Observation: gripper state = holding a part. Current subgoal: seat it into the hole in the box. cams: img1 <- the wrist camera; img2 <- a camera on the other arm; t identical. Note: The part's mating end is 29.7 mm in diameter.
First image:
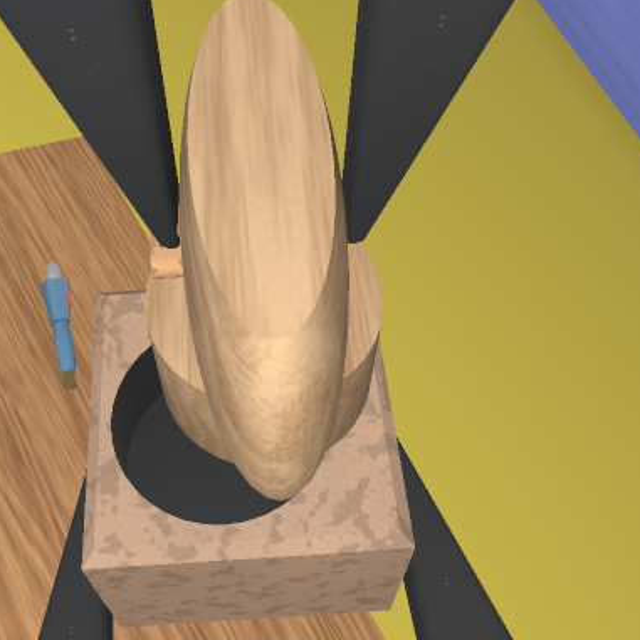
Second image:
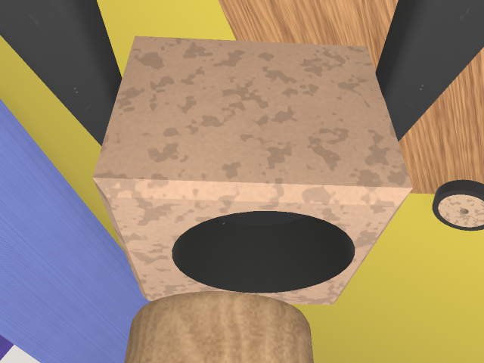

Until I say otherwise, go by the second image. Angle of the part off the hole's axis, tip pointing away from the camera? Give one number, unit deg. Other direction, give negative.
0
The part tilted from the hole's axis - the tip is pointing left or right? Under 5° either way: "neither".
neither
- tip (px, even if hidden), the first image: [265, 372]
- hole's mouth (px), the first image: [220, 414]
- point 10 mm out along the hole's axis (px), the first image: [216, 385]
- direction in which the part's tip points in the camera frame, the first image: [0.04, 0.59, 0.80]
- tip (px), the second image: [221, 322]
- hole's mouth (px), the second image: [262, 259]
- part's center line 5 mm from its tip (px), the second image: [220, 353]
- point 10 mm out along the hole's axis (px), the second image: [264, 313]
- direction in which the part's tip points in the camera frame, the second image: [0.01, -0.80, 0.60]
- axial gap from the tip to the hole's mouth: 11 mm
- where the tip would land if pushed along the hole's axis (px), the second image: [223, 260]
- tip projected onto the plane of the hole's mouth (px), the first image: [266, 406]
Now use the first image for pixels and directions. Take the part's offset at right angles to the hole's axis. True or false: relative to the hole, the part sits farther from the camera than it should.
True
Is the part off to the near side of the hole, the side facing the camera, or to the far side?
far
